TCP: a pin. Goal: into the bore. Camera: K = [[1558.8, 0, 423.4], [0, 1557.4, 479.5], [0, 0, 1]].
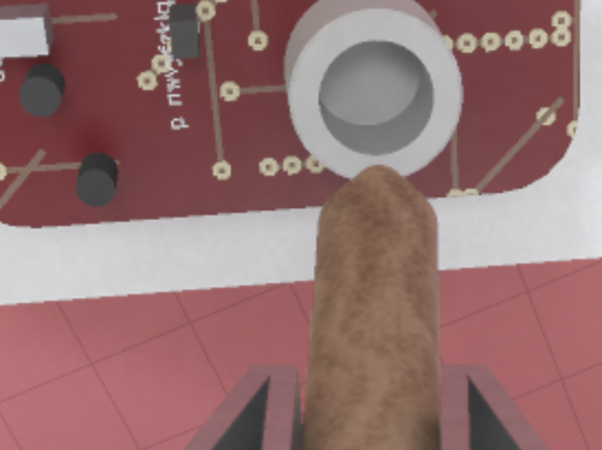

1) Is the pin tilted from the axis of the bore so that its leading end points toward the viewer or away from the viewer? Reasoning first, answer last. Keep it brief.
Leading end at [379, 183]
30 mm back along its center line: [371, 423]
If it were straight, that would be at [419, 312]
The difference has a component of 100.0 px away from the viewer
At about 12.27 px/mm, that's 100.0 / 12.27 = 8.1 mm
Its rear end leans asin(8.1 / 30) = 16° that way, so its leading end points toward the viewer
Answer: Toward
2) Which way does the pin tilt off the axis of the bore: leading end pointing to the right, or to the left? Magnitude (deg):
12 deg right
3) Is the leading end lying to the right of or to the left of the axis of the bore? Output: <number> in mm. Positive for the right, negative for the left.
-2.3
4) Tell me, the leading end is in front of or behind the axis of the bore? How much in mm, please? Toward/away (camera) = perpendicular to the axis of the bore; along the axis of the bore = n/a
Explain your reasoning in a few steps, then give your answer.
Leading end at [379, 183], bore at [376, 98]
Gap along the axis ≈ 17.7 mm
Pushed straight in, it lands at [362, 128]
Its miss has a component of 23.5 px away from the viewer
Scale that way ≈ 10.02 px/mm
Offset = 23.5 / 10.02 = 2.3 mm
Answer: 2.3 mm behind
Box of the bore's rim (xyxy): [318, 40, 433, 155]
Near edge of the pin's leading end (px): [371, 165]
